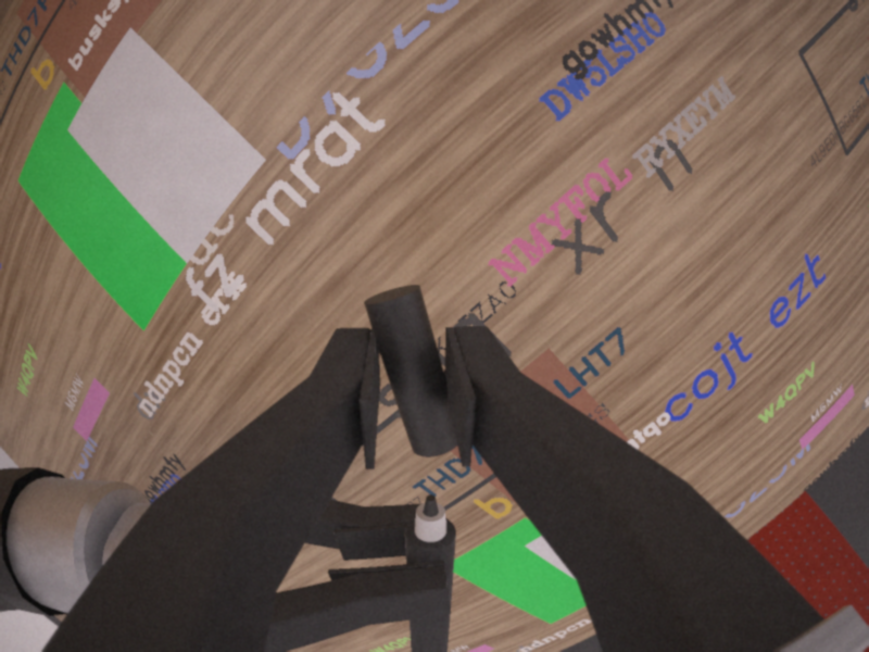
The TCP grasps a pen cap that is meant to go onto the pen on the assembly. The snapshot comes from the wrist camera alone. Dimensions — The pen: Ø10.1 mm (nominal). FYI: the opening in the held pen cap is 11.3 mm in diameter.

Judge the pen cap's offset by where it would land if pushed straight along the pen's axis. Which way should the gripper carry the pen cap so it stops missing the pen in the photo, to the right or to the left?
It should carry it to the left.
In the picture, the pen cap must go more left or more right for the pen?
More left
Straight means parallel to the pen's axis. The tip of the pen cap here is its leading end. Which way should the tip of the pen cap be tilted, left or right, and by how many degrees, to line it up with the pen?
Left, 15.7 degrees
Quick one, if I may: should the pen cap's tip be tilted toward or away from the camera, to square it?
Away
